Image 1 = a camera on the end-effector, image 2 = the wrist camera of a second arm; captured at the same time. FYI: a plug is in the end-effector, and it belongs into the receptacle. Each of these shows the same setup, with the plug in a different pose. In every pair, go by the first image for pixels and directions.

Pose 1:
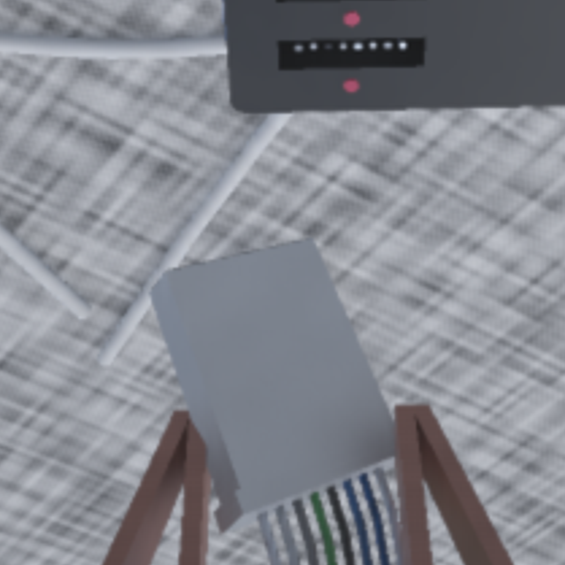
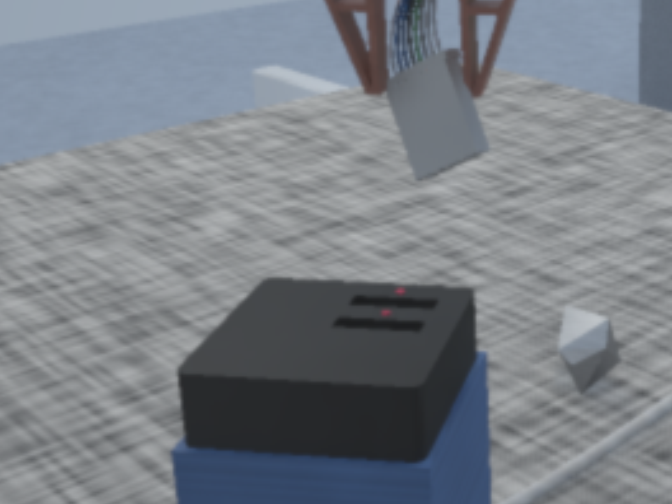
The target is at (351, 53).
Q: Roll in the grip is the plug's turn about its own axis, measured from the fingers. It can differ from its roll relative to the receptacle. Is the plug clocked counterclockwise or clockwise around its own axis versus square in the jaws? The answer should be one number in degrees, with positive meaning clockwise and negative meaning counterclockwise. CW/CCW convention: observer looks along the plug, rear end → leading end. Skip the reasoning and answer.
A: +29

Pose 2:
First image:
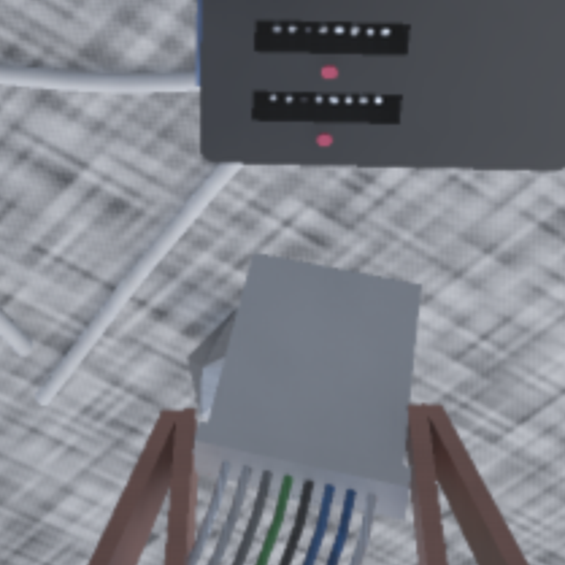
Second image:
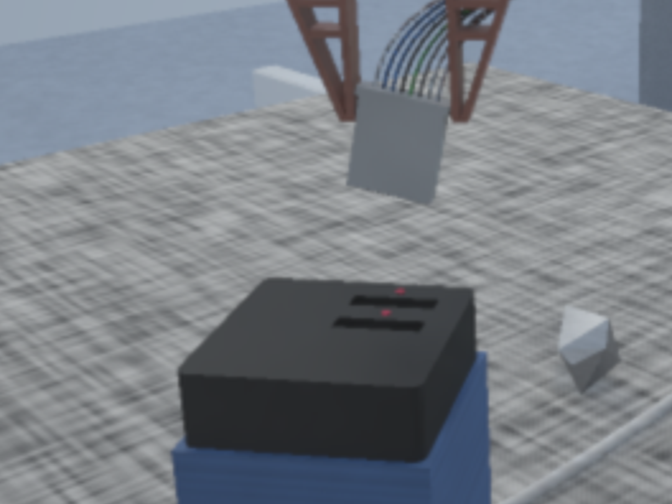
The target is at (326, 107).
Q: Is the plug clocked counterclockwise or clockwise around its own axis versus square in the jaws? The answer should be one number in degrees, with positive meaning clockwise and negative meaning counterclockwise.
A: +4

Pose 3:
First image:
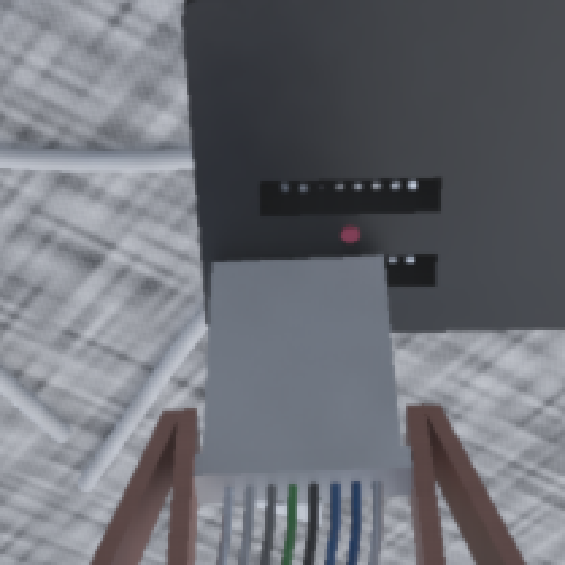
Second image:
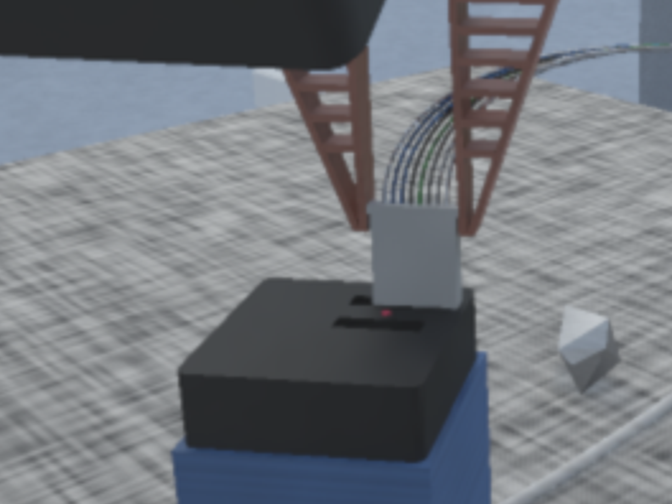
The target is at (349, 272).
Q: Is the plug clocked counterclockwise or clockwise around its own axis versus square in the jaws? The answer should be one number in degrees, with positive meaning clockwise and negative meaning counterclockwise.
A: -2
